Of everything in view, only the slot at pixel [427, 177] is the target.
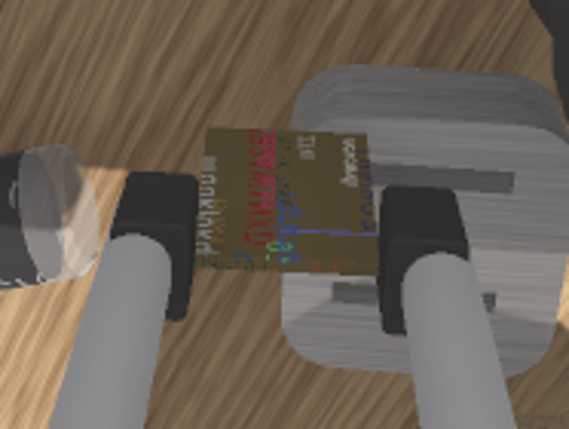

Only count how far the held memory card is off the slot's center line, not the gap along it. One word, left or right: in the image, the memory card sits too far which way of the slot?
left
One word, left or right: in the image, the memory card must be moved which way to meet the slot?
right
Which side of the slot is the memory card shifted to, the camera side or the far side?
The camera side, 9 mm.
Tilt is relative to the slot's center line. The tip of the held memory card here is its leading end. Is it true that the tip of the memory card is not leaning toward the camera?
No
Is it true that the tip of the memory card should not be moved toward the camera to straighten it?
Yes
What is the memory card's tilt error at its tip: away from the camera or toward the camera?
The tip is off by 3.7° toward the camera.
